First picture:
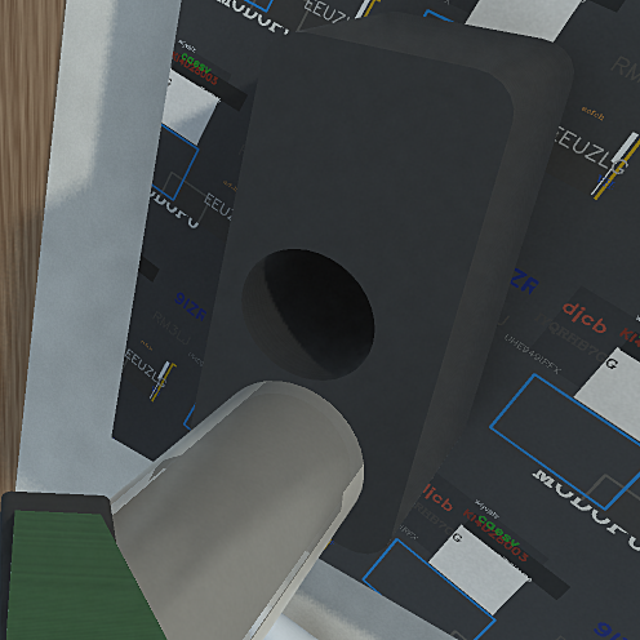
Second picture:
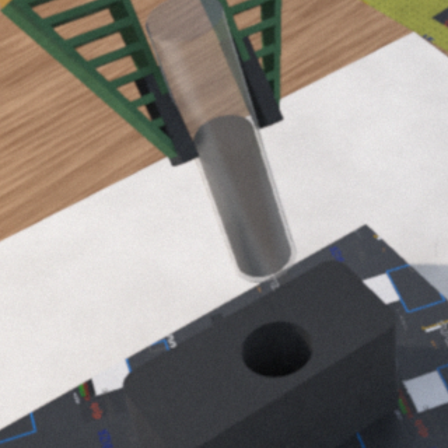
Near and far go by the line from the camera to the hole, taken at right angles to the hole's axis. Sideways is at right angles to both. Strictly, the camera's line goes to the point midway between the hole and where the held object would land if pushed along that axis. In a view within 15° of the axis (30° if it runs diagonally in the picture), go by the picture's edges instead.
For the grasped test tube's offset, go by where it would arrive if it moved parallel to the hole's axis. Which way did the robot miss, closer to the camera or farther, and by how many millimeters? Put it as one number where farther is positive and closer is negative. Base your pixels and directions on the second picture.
+15.7 mm

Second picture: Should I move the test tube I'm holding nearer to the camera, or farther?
I should move it nearer.

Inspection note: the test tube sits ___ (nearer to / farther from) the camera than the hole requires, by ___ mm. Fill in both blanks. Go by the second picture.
Farther from, 15.7 mm

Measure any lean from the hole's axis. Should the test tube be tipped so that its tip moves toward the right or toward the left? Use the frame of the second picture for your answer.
Its tip should move toward the left.
